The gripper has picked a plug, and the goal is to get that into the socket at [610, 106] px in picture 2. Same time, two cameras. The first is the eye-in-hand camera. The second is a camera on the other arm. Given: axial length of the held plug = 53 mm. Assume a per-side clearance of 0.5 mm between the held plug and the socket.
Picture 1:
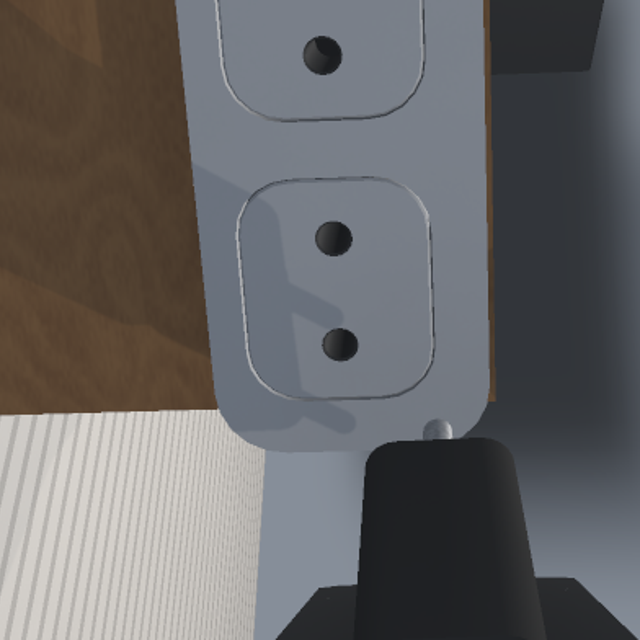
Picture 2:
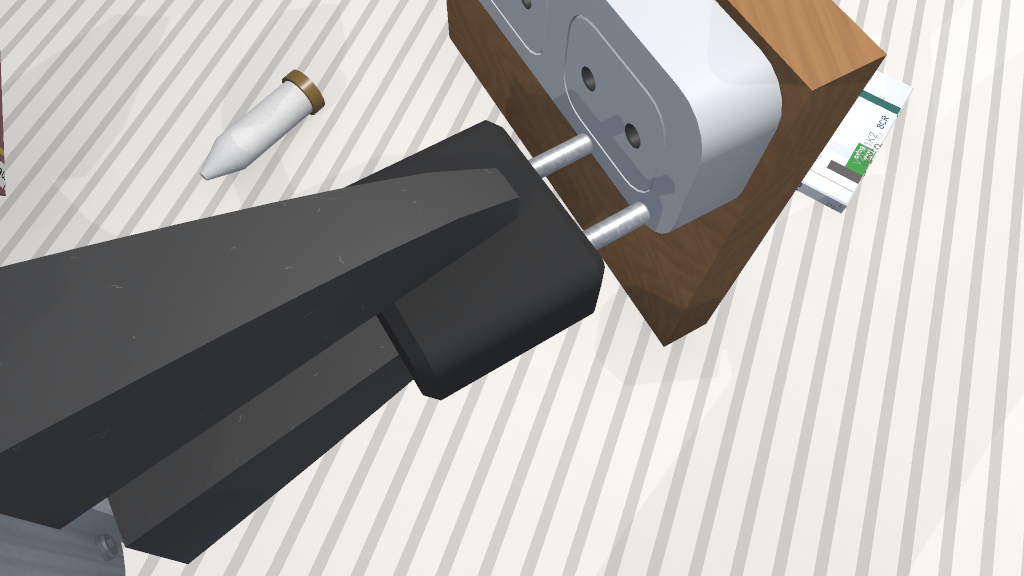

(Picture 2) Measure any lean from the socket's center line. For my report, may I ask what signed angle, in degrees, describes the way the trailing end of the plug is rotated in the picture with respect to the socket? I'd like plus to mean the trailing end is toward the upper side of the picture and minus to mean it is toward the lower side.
-2°

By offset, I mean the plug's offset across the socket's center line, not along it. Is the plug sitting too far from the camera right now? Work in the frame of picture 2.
No

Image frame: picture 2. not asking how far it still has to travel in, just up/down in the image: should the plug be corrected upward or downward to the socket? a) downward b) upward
b

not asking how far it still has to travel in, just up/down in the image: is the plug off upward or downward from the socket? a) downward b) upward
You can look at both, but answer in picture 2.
a

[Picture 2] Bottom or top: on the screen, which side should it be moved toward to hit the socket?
top
